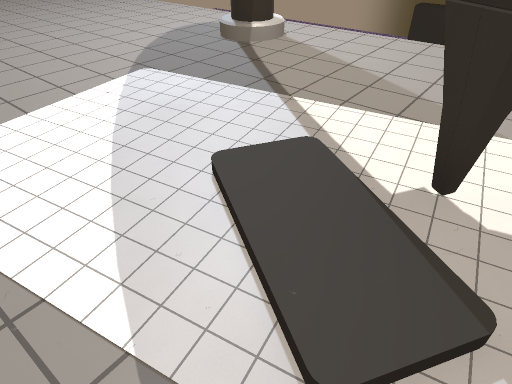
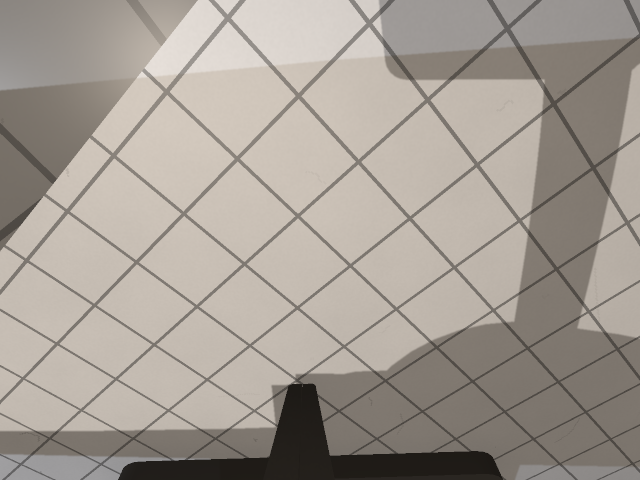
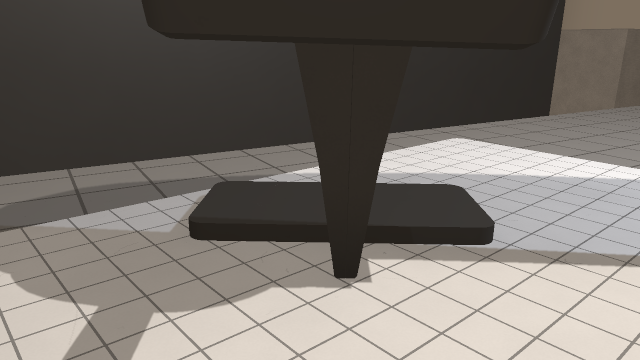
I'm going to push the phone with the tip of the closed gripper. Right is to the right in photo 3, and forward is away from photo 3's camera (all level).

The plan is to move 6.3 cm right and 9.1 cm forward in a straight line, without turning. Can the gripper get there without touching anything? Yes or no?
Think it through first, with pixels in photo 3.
Path of the gripper's tip: [345, 274] to [446, 201]
Height above the table: 0.4 cm to 0.4 cm
After 4.4 cm, a finger hits the phone at [394, 225].
Answer: No
